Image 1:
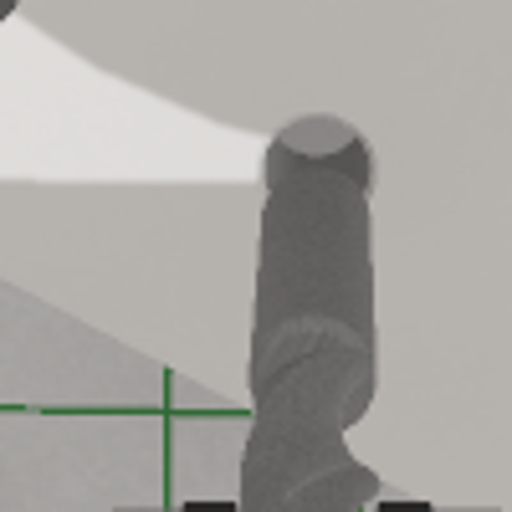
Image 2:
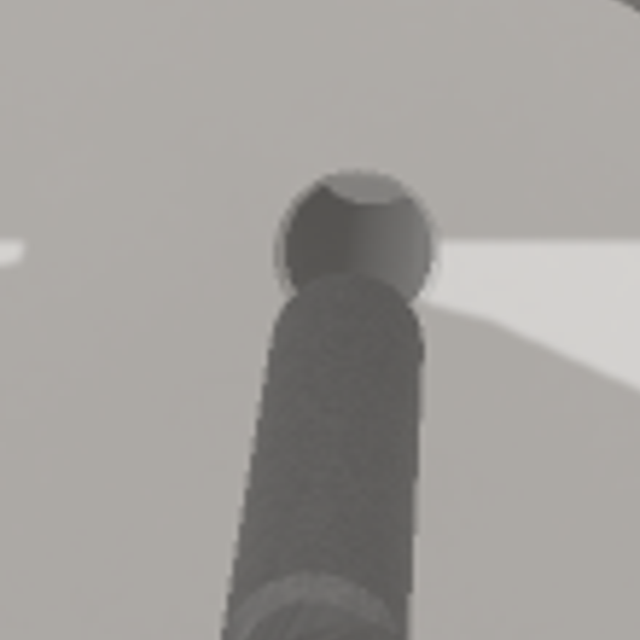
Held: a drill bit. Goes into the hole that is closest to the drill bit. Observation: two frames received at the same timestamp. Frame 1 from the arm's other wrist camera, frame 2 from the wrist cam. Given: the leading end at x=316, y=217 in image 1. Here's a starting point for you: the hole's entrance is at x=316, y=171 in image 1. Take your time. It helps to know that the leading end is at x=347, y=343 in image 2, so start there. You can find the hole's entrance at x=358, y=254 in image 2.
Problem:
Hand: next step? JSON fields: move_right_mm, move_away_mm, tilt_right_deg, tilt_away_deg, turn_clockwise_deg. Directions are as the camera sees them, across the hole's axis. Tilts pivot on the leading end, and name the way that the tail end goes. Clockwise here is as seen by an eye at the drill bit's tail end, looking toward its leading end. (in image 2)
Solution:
{"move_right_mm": 0.0, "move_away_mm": 0.0, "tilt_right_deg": 0, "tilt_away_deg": 0, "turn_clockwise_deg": 0}
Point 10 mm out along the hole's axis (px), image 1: x=316, y=216
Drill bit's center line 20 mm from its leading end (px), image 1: x=313, y=322
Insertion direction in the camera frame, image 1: [0.00, -0.15, 0.99]
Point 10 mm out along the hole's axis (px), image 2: x=347, y=338
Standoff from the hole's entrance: 10.4 mm
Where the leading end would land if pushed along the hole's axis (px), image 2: x=358, y=255
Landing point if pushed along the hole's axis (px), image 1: x=315, y=170
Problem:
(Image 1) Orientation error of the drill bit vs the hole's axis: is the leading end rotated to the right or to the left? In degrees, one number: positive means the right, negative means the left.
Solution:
0
